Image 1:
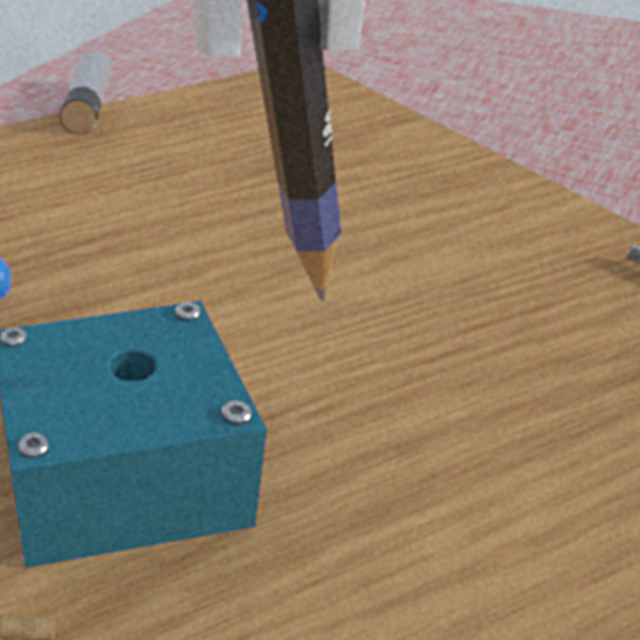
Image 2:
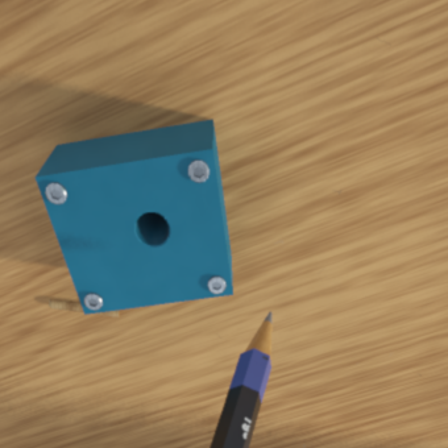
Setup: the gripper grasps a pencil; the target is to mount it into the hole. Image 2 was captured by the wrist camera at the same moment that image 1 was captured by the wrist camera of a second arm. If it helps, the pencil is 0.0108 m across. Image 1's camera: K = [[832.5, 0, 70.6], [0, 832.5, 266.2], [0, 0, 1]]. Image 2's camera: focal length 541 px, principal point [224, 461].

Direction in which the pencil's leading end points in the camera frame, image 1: [0.30, 0.64, 0.71]
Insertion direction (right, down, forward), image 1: [0.05, 0.83, 0.56]
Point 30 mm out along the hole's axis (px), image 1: [131, 266]
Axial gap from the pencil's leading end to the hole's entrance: 29.2 mm
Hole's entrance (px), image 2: [152, 229]
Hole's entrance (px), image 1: [132, 364]
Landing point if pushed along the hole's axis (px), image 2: [265, 271]
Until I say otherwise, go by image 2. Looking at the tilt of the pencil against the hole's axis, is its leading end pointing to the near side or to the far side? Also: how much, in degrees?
Near side, 14°
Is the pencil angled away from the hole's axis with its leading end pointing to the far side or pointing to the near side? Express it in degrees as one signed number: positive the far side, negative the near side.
-14
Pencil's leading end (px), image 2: [270, 312]
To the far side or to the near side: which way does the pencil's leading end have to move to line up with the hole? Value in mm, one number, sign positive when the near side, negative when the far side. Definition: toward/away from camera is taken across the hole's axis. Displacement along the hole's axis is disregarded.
14.1
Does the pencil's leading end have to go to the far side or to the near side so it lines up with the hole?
Near side
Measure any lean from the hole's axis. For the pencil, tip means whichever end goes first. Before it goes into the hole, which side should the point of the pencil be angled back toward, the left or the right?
It should be angled back toward the left.
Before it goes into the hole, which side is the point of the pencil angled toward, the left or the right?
It's angled toward the right.
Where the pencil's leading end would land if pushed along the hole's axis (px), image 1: [307, 398]
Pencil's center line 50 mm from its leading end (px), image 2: [233, 433]
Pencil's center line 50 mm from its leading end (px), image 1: [298, 125]
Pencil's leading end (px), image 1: [322, 299]
